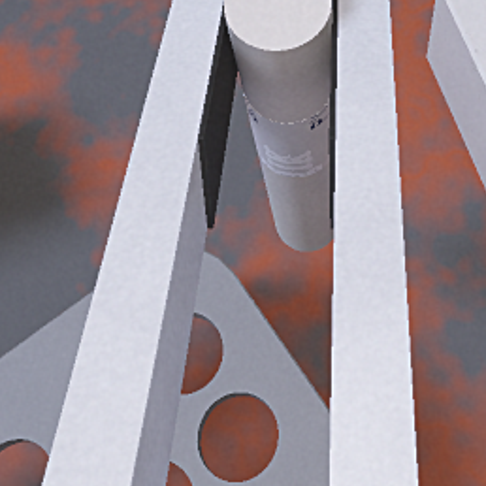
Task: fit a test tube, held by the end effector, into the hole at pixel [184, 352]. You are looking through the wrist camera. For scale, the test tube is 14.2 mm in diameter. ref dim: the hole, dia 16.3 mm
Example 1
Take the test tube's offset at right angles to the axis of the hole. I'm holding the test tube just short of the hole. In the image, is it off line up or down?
up

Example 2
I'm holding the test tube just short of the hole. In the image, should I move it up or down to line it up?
down

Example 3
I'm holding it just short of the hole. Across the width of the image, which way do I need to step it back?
To the left.

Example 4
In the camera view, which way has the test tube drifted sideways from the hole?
To the right
